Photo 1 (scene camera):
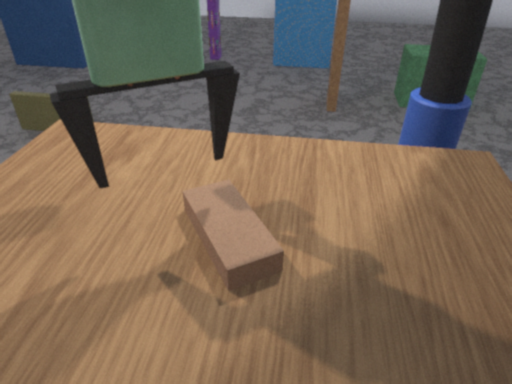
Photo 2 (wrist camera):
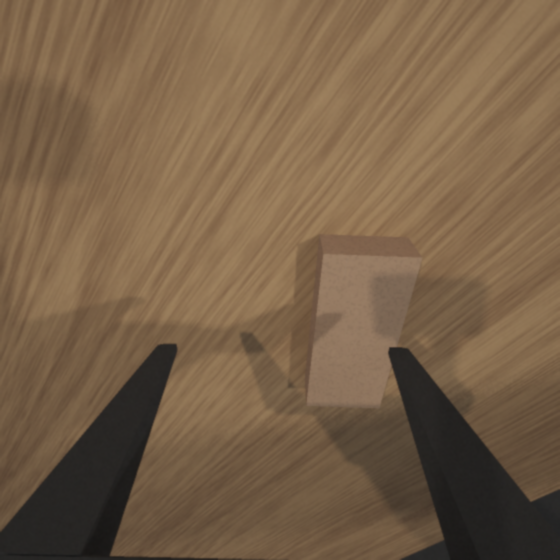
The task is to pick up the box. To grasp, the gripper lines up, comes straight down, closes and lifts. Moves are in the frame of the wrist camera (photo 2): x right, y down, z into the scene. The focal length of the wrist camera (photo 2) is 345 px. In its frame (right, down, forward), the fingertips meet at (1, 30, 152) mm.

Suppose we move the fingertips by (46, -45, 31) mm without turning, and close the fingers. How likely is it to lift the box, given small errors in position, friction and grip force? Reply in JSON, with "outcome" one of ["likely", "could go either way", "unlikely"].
{"outcome": "likely"}

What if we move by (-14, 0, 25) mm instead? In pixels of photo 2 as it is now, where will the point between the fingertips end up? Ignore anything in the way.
(254, 338)

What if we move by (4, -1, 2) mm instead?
(291, 345)
